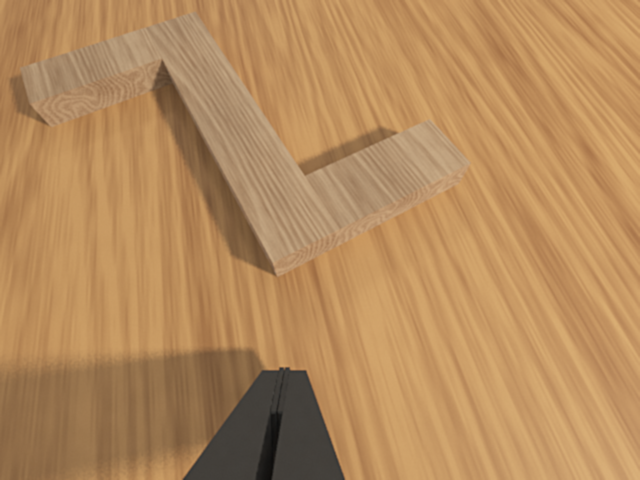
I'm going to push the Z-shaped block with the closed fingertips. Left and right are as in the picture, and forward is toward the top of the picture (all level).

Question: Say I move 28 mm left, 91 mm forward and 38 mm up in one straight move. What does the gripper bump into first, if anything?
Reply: Nothing
